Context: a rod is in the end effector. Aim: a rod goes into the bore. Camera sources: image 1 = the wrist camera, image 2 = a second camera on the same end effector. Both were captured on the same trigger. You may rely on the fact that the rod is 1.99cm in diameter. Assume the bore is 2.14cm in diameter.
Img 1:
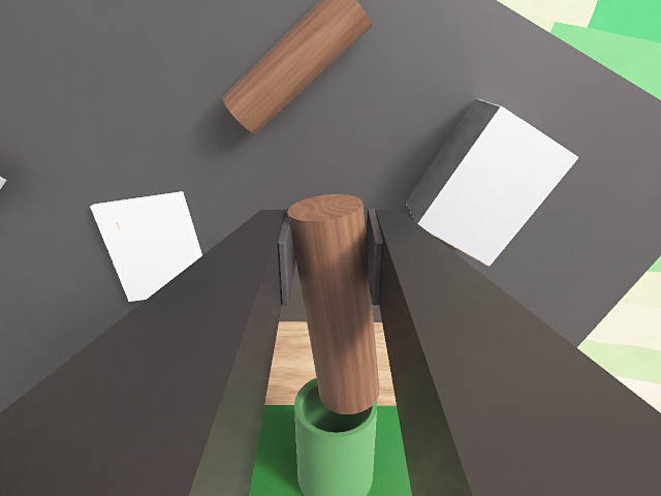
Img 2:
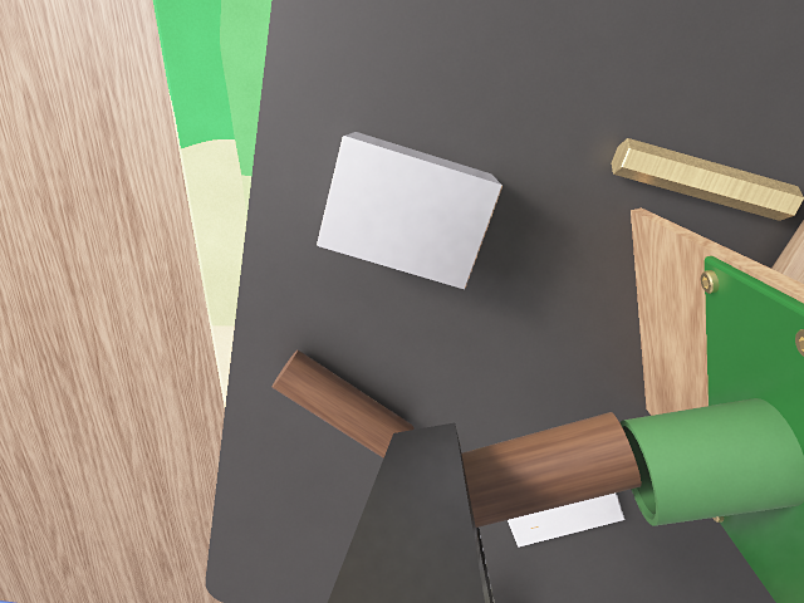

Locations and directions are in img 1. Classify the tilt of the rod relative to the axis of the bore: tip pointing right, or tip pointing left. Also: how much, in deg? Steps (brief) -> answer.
Tip at (349, 390)
50 mm back along its center line: (331, 255)
If it were straight, that would be at (352, 253)
The difference has a component of 21.3 px left
At about 3.59 px/mm, that's 21.3 / 3.59 = 5.9 mm
Its back end leans asin(5.9 / 50) = 7° that way, so its tip points right
Final answer: right, 7°
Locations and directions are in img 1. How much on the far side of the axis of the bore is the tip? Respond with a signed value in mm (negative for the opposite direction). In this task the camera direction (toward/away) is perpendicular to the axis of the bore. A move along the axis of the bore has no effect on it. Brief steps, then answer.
Img 1: tip at (349, 390), bore at (335, 402)
Img 2: tip at (624, 448), bore at (636, 471)
Let g be the gap along the axis, d the offset away from img 1's camera, and s the offset to the right in img 1
s ≈ 4.4 mm
In img 1 it looks 3.8 mm out along the axis: 0.7 g + 0.71 d - 0.02 s = 3.8
In img 2 it looks 1.3 mm out along the axis: 0.97 g + 0.16 d - 0.16 s = 1.3
Solving: g = 1.4 mm, d = 4.1 mm
Final answer: 4.1
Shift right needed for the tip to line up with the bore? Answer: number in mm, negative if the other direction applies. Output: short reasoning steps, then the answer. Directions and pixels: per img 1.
Tip at (349, 390), bore at (335, 402)
Gap along the axis ≈ 1.3 mm
Pushed straight in, it lands at (349, 393)
Its miss has a component of 13.6 px right
Scale that way ≈ 3.07 px/mm
Offset = 13.6 / 3.07 = 4.4 mm
Final answer: -4.4
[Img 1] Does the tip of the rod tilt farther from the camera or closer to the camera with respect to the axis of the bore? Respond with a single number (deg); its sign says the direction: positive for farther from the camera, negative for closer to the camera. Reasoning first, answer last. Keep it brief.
Tip at (349, 390)
50 mm back along its center line: (331, 255)
If it were straight, that would be at (352, 253)
The difference has a component of 0.9 px closer to the camera
At about 1.57 px/mm, that's 0.9 / 1.57 = 0.6 mm
Its back end leans asin(0.6 / 50) = 1° that way, so its tip points farther from the camera
Final answer: 1
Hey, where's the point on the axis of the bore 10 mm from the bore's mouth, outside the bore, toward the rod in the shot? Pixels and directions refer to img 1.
(335, 378)
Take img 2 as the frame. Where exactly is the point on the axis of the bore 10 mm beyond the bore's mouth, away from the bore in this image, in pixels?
(598, 477)
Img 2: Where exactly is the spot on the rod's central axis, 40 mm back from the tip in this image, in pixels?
(480, 486)
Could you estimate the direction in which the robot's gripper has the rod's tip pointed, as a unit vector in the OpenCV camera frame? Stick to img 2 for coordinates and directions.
[0.94, -0.31, -0.15]
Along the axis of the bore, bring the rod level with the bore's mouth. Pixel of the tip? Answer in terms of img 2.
(629, 447)
